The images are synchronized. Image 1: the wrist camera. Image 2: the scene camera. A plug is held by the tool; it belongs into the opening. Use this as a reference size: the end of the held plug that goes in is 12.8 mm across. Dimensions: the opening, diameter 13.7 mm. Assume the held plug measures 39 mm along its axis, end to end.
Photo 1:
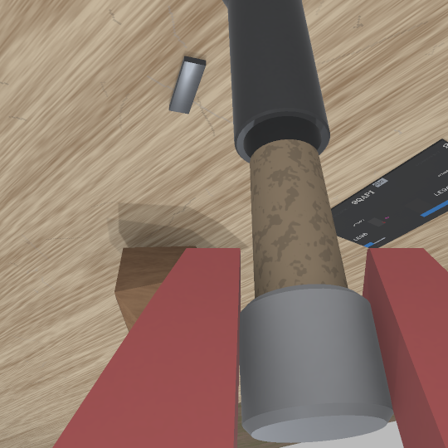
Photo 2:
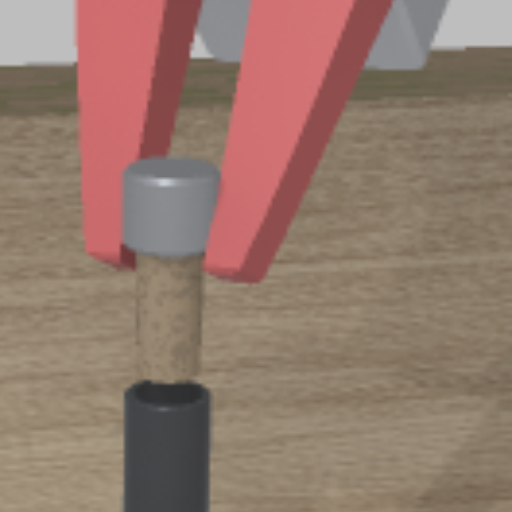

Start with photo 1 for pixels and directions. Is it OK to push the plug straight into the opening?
Yes. It's lined up and straight, so slide it straight in.
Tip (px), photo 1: (284, 161)
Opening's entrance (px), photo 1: (282, 142)
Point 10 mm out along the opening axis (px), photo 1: (288, 190)
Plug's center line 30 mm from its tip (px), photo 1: (308, 346)
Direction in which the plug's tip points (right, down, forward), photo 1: [-0.06, -0.76, 0.65]
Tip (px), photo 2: (168, 372)
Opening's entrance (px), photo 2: (168, 392)
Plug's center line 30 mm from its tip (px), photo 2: (170, 218)
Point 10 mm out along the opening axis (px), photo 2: (169, 342)
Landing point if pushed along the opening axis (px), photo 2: (167, 392)
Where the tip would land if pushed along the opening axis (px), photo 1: (282, 142)
